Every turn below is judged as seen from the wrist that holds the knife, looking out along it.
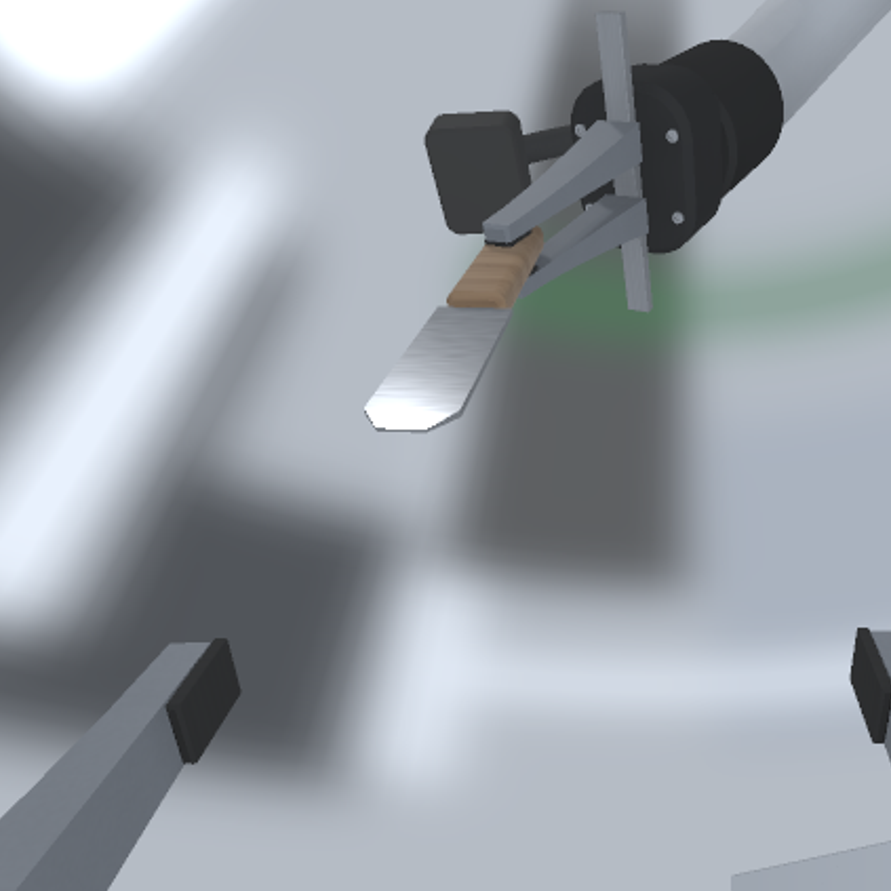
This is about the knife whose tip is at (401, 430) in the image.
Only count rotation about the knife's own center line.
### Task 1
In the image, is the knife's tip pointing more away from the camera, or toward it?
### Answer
Toward

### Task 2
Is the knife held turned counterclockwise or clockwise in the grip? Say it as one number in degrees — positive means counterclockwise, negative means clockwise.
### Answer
4
